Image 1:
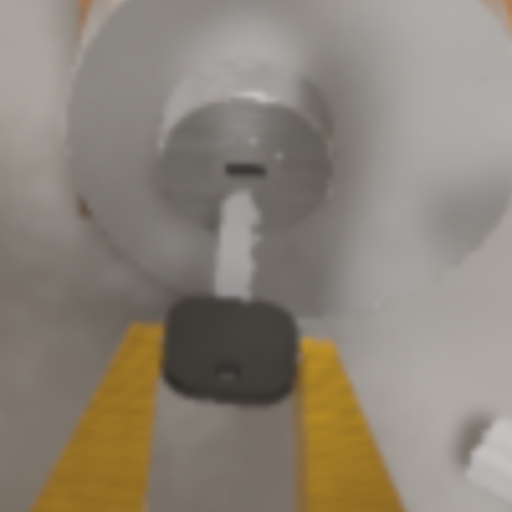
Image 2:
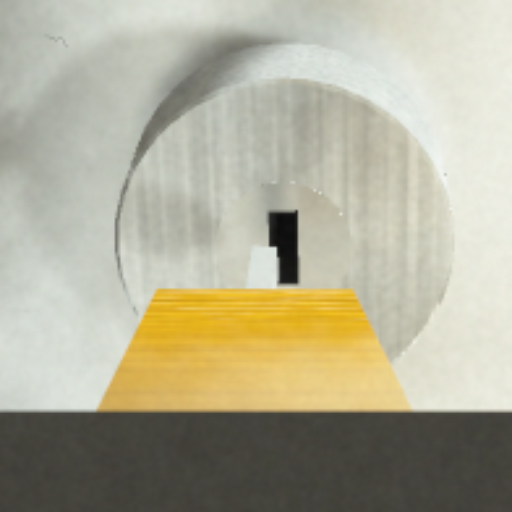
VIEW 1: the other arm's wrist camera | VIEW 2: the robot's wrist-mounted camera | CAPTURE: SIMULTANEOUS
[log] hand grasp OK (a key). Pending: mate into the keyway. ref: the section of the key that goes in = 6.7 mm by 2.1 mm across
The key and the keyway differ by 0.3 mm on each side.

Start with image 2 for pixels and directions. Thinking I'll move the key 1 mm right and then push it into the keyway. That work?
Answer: Yes. It's already straight, so go ahead.
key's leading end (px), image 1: [243, 196]
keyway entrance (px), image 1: [245, 170]
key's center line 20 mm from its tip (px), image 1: [237, 270]
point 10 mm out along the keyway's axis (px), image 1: [244, 204]
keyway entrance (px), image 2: [283, 248]
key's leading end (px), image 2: [265, 270]
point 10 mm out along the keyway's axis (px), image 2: [279, 289]
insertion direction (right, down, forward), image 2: [0.04, -0.47, 0.88]
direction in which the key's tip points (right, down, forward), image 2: [0.04, -0.44, 0.90]
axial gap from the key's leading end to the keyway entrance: 6 mm
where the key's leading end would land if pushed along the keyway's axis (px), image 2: [268, 246]
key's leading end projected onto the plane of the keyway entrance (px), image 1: [244, 176]
